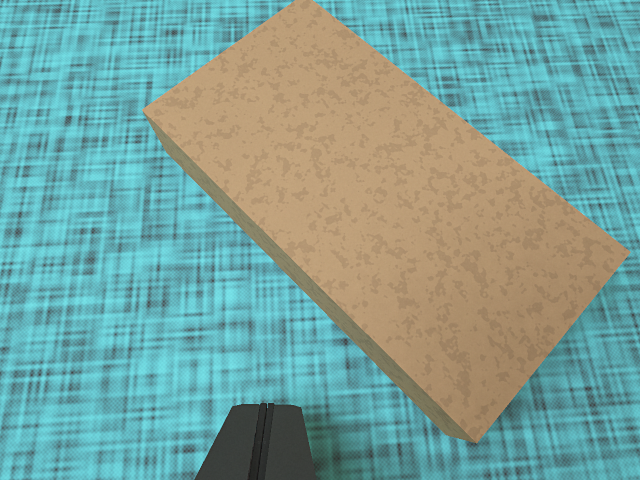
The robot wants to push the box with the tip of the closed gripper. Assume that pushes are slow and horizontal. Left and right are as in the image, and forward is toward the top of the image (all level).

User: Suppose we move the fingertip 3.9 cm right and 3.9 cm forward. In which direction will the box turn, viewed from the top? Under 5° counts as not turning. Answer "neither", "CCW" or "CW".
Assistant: CCW

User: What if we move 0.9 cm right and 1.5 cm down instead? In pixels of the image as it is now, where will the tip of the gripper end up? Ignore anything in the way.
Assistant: [305, 412]

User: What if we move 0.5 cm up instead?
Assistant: [265, 415]
